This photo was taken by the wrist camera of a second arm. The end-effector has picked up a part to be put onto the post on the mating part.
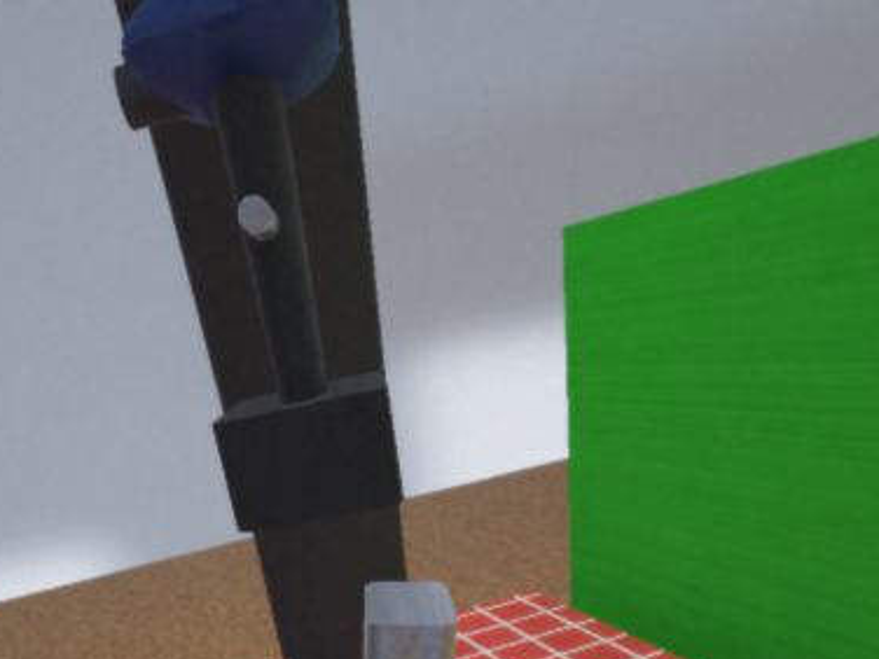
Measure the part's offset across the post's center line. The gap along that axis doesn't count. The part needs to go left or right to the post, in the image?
Right
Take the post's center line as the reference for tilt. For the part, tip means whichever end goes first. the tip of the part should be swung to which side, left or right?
left
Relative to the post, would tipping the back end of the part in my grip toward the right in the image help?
Yes
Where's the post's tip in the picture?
(408, 601)
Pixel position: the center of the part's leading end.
(323, 495)
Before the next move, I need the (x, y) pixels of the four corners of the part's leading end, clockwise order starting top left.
(260, 489), (394, 462), (405, 503), (236, 535)
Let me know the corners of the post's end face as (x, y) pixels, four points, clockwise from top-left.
(364, 581), (445, 581), (460, 625), (365, 625)
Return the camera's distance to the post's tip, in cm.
11.3 cm
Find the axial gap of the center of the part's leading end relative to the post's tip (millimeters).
15.4
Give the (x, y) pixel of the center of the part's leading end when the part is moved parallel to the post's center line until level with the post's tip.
(324, 601)
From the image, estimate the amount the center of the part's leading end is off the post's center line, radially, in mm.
12.3
